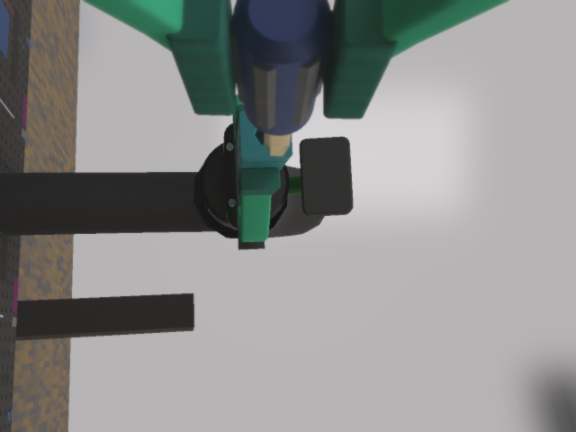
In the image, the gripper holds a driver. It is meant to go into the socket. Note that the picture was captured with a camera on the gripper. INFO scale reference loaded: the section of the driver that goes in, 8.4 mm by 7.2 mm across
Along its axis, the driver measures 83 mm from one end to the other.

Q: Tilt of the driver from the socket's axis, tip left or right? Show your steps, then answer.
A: Tip at x=276, y=145
50 mm back along its center line: x=279, y=83
If it were straight, that would be at x=298, y=109
The difference has a component of 18.0 px left
At about 4.12 px/mm, that's 18.0 / 4.12 = 4.4 mm
Its tail end leans asin(4.4 / 50) = 5° that way, so its tip points right
Answer: Right
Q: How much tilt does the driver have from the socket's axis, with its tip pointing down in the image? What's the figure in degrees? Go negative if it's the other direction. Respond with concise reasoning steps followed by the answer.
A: Tip at x=276, y=145
50 mm back along its center line: x=279, y=83
If it were straight, that would be at x=298, y=109
The difference has a component of 25.7 px up in the image
At about 4.1 px/mm, that's 25.7 / 4.1 = 6.3 mm
Its tail end leans asin(6.3 / 50) = 7° that way, so its tip points down in the image
Answer: 7
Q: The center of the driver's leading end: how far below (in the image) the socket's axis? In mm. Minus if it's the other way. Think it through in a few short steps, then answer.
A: Tip at x=276, y=145, socket at x=266, y=134
Gap along the axis ≈ 29.4 mm
Pushed straight in, it lands at x=269, y=159
Its miss has a component of 25.2 px down in the image
Scale that way ≈ 2.59 px/mm
Offset = 25.2 / 2.59 = 9.7 mm
Answer: 9.7
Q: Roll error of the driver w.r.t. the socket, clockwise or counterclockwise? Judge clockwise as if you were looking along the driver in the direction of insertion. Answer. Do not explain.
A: Clockwise
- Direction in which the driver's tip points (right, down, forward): [-0.03, 0.17, 0.98]
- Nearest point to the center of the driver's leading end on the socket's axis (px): x=273, y=116
